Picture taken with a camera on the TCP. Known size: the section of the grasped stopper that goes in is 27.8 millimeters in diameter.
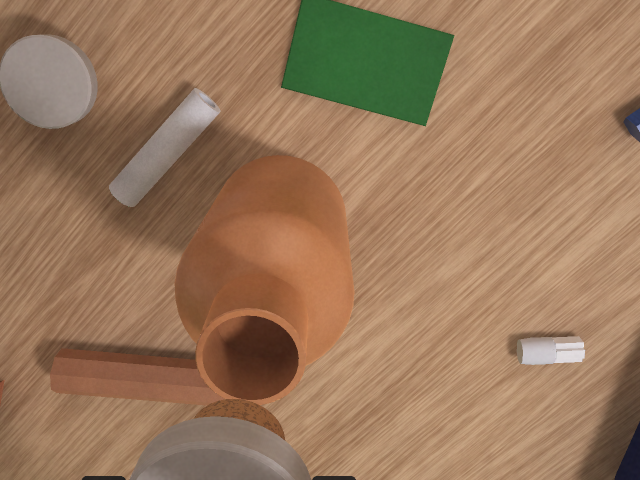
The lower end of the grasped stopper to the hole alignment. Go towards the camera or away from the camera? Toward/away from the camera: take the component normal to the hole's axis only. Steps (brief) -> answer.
Leading end at (236, 439), hole at (250, 358)
Gap along the axis ≈ 34.9 mm
Pushed straight in, it lands at (252, 363)
Its miss has a component of 4.1 px away from the camera
Scale that way ≈ 2.95 px/mm
Offset = 4.1 / 2.95 = 1.4 mm
Answer: towards
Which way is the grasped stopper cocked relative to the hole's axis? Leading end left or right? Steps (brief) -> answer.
Leading end at (236, 439)
10 mm back along its center line: (229, 468)
If it were straight, that would be at (230, 468)
The difference has a component of 1.4 px left
At about 4.42 px/mm, that's 1.4 / 4.42 = 0.3 mm
Its back end leans asin(0.3 / 10) = 2° that way, so its leading end points right
Answer: right
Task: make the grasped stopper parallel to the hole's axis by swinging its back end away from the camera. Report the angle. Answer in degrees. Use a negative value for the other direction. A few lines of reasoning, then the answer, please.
If it were straight, the grasped stopper would be seen about 39° from end-on
It's seen about 40° from end-on
Its back end leans 40 - 39 = 1° away from the camera, so its leading end points towards the camera
Answer: -1
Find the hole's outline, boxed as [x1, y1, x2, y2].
[202, 315, 298, 400]
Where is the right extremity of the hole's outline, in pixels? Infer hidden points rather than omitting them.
(297, 368)
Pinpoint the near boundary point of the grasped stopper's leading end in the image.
(245, 400)
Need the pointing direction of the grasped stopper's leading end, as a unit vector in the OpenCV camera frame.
[0.04, -0.35, 0.94]
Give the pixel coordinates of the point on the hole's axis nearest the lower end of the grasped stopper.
(234, 434)
